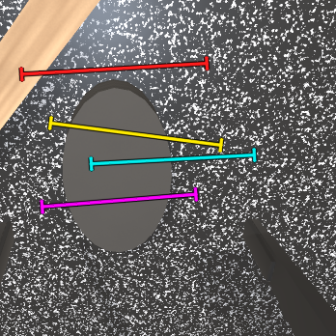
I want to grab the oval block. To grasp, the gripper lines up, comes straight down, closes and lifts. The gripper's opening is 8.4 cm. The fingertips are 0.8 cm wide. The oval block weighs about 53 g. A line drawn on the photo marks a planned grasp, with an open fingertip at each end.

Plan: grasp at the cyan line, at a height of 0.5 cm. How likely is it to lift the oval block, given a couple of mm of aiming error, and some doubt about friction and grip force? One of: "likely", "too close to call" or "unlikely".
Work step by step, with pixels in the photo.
Open fingertips: (91, 163) and (254, 155)
Way in: a finger hits the oval block at (90, 179).
Answer: unlikely
